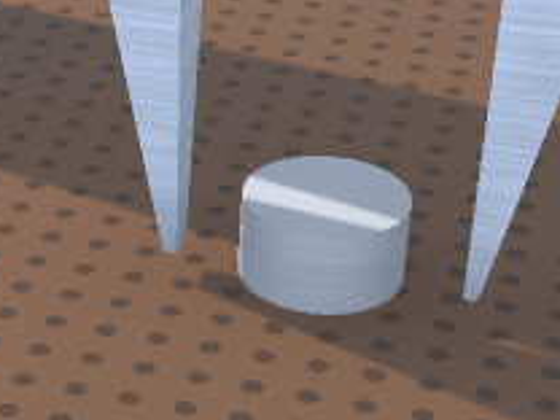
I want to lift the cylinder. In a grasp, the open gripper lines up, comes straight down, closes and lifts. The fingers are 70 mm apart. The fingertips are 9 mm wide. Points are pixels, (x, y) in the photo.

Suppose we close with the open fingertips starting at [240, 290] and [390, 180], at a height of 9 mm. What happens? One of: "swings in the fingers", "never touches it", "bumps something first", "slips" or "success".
success
